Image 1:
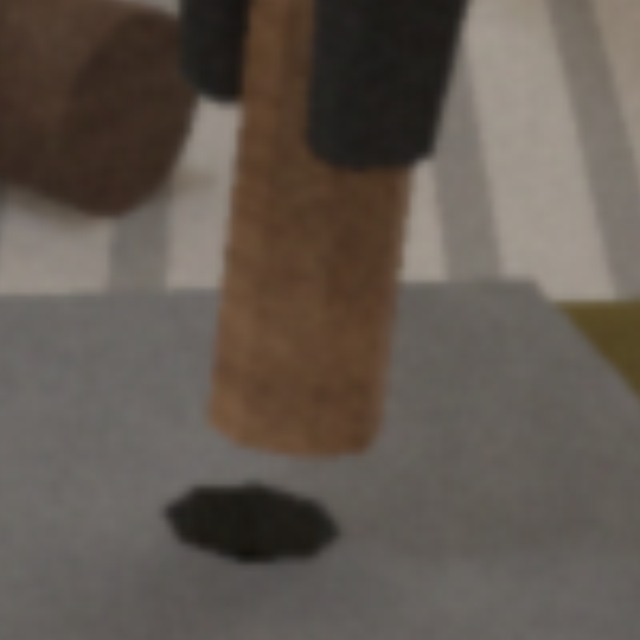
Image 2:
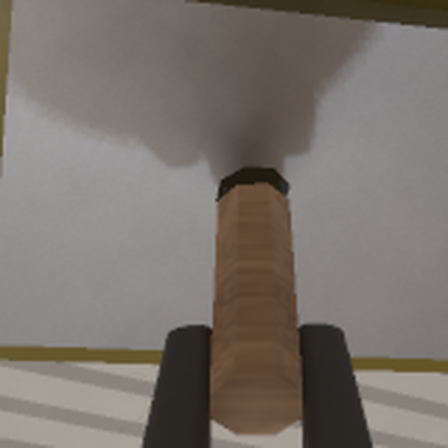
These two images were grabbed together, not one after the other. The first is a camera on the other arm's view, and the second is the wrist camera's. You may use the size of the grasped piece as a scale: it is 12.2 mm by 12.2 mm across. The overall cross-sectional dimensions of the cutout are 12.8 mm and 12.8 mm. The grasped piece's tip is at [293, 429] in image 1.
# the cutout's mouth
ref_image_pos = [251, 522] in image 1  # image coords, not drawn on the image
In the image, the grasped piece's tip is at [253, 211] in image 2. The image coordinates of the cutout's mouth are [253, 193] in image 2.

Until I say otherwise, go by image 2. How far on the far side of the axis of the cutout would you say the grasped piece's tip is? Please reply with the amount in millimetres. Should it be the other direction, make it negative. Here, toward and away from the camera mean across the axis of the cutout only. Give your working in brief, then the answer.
Image 2: tip at [253, 211], cutout at [253, 193]
Image 1: tip at [293, 429], cutout at [251, 522]
Let g be the gap along the axis, d the offset away from image 2's camera, and s the offset to the right in image 2
s ≈ -0.3 mm
In image 2 it looks 3.0 mm out along the axis: 0.73 g + 0.68 d = 3.0
In image 1 it looks 7.3 mm out along the axis: 0.9 g - 0.26 d - 0.36 s = 7.3
Solving: g = 7.1 mm, d = -3.2 mm
Answer: -3.2

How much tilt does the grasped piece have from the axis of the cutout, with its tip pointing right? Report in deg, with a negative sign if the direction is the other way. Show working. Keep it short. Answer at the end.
Tip at [253, 211]
30 mm back along its center line: [255, 371]
If it were straight, that would be at [274, 379]
The difference has a component of 17.7 px left
At about 7.23 px/mm, that's 17.7 / 7.23 = 2.4 mm
Its tail end leans asin(2.4 / 30) = 5° that way, so its tip points right
Answer: 5

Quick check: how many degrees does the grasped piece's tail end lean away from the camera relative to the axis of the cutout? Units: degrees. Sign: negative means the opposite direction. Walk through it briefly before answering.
If it were straight, the grasped piece would be seen about 48° from end-on
It's seen about 44° from end-on
Its tail end leans 48 - 44 = 4° toward the camera, so its tip points away from the camera
Answer: -4
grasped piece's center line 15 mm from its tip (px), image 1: [316, 235]
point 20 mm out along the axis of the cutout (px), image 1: [276, 276]
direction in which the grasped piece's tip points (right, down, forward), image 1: [-0.11, 0.90, 0.41]
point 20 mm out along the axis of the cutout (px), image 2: [265, 288]
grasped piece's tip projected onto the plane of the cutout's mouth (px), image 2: [249, 180]
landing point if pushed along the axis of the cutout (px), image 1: [284, 514]
